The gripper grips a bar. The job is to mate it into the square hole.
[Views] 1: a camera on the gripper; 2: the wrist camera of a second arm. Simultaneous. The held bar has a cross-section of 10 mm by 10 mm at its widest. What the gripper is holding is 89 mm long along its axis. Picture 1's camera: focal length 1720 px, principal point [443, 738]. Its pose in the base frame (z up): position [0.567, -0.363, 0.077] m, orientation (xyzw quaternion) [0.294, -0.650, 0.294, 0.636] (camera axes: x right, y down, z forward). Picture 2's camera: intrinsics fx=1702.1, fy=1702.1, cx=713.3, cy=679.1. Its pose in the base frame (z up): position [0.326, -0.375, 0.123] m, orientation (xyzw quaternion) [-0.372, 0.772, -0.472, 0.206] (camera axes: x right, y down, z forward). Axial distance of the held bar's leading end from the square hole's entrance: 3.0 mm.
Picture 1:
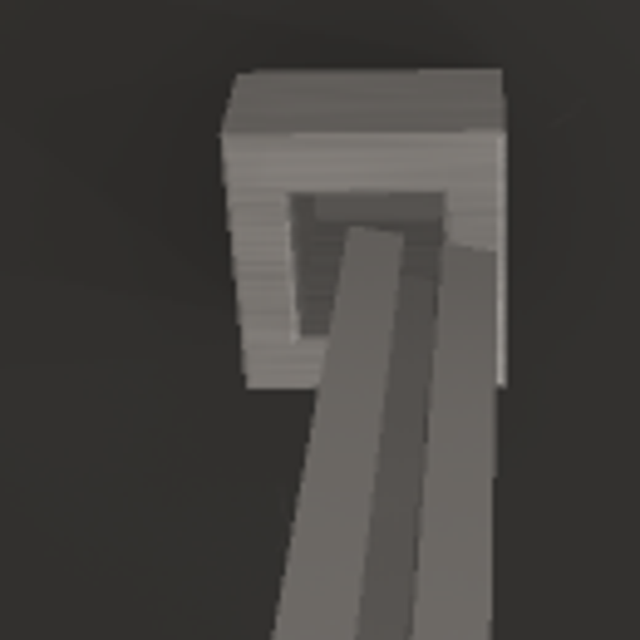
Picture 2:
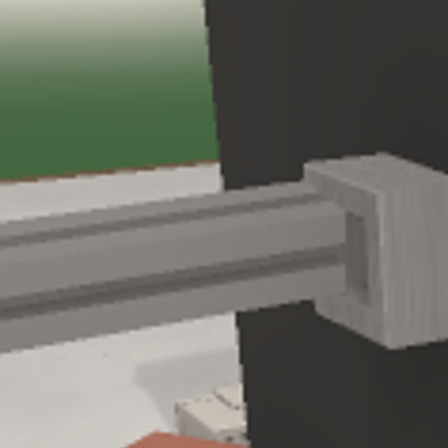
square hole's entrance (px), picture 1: [368, 269]
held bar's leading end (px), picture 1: [411, 307]
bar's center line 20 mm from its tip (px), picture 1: [395, 455]
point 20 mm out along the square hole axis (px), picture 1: [354, 417]
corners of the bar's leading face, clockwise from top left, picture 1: [349, 225], [497, 251], [470, 385], [329, 360]
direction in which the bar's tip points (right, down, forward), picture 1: [0.03, -0.63, 0.77]
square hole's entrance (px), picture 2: [344, 255]
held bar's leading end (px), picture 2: [326, 236]
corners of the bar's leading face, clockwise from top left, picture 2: [306, 180], [346, 212], [346, 292], [307, 258]
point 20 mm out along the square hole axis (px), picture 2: [189, 279]
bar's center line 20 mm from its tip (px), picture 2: [164, 261]
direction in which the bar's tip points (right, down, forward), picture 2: [0.79, -0.29, 0.55]
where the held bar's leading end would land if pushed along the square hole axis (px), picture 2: [348, 233]
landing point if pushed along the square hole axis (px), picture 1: [412, 287]
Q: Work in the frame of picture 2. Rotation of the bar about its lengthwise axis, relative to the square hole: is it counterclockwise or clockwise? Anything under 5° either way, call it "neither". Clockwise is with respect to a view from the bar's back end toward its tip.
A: clockwise
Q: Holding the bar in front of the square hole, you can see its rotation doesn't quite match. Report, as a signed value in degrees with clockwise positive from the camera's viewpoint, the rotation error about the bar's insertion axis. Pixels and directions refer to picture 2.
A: +11 degrees
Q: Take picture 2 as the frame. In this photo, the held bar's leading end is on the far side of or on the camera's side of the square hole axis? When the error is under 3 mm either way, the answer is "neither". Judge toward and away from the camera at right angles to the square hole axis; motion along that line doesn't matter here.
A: neither
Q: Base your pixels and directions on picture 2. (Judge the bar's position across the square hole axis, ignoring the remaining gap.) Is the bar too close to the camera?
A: Yes.
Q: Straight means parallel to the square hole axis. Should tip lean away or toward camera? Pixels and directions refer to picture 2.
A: away
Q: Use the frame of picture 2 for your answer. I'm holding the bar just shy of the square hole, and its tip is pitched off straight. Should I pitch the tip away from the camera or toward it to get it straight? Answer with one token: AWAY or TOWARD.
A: AWAY
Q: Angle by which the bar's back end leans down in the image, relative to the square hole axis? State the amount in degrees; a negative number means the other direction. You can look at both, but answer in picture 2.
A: 1
